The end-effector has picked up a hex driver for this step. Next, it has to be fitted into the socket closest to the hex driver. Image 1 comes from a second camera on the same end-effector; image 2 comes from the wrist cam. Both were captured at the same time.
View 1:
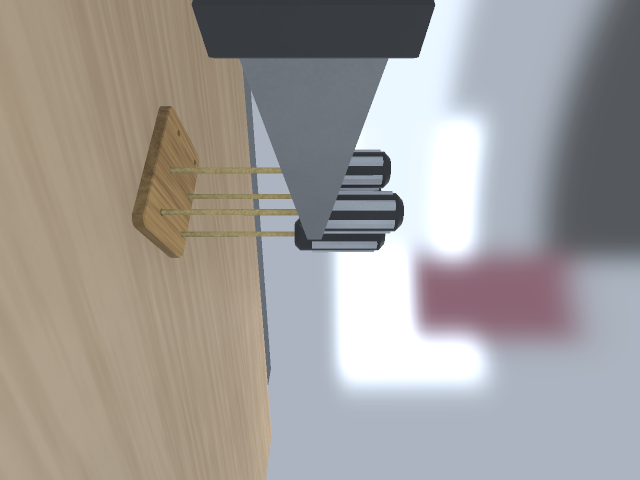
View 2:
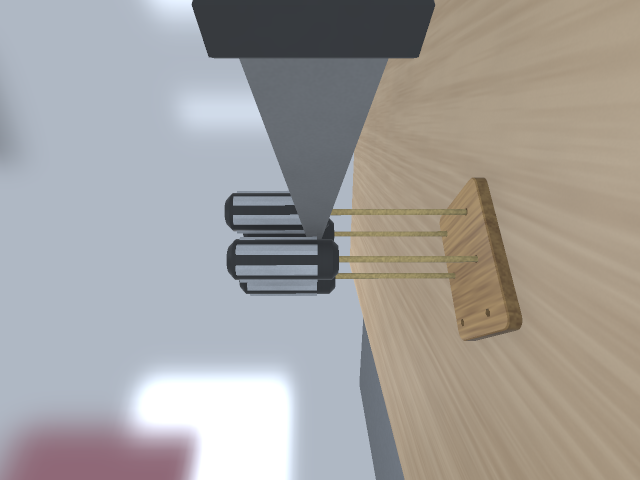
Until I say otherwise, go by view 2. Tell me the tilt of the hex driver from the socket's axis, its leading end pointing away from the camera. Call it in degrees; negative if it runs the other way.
0

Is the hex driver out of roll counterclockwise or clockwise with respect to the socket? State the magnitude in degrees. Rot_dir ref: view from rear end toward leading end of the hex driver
Can't tell exactly from this view: somewhere between 31° clockwise and 11° counterclockwise. I'd look again from closer, or from another side.

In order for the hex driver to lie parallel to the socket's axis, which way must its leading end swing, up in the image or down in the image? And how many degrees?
0°

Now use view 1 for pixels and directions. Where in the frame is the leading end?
(162, 212)

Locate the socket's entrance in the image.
(161, 212)

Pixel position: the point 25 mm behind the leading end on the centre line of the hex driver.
(211, 212)

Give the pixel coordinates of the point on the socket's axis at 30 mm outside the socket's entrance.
(220, 212)

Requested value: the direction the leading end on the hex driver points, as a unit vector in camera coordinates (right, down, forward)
[-1.00, 0.00, -0.01]

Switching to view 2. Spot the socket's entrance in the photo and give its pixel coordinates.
(465, 211)

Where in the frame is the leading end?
(465, 211)

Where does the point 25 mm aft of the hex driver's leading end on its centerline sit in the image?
(417, 212)

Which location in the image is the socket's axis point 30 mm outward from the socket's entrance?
(407, 212)

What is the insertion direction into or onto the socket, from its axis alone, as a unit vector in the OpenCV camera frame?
[1.00, 0.00, 0.01]

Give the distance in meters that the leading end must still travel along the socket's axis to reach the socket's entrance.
0.000 m

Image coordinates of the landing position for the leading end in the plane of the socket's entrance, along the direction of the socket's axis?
(465, 211)

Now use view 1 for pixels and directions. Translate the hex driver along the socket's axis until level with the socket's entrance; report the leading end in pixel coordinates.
(161, 212)

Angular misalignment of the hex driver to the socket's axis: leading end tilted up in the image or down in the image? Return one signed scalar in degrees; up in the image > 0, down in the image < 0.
0

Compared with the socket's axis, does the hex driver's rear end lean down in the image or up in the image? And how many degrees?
0°

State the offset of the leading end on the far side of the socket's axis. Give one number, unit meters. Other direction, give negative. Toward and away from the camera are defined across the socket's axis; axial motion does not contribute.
0.000
